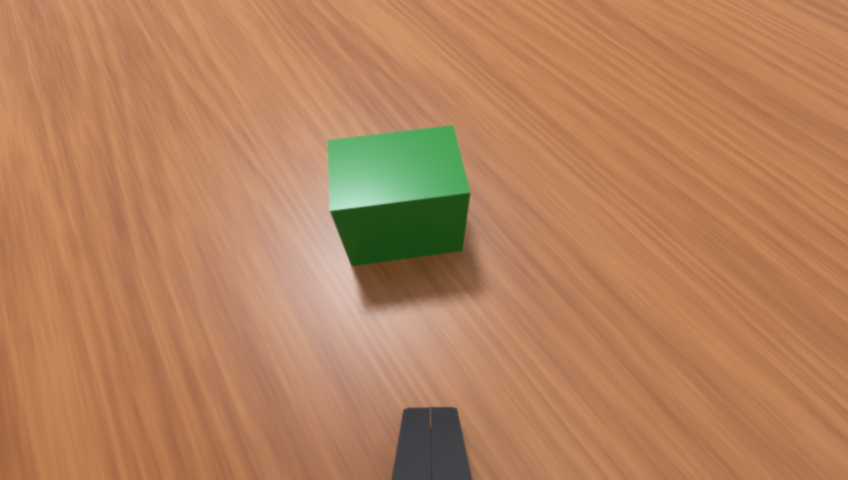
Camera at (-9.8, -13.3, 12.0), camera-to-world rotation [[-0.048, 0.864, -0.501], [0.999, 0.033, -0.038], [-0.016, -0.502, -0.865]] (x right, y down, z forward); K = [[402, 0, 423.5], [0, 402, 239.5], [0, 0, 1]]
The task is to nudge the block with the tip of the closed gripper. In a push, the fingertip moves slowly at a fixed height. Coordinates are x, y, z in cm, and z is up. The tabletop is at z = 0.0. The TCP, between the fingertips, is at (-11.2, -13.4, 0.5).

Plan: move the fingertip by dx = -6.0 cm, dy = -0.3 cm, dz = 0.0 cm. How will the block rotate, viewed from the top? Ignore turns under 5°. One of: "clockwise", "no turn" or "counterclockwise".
counterclockwise

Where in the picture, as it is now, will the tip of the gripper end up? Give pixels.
(427, 221)
